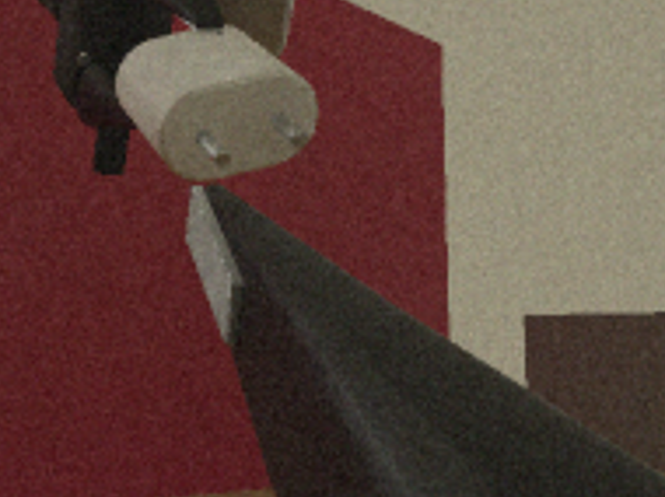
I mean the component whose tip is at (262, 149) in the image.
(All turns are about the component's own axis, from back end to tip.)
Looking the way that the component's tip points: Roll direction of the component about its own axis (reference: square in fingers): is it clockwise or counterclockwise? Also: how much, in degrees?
clockwise, 16 degrees
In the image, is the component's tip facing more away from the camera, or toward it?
toward
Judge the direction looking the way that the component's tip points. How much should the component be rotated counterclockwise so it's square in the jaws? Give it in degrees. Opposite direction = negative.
16
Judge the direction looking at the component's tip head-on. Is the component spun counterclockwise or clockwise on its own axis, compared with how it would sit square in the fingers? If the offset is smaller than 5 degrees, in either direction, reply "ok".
counterclockwise
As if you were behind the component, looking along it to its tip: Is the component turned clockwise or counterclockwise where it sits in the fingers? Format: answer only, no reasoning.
clockwise
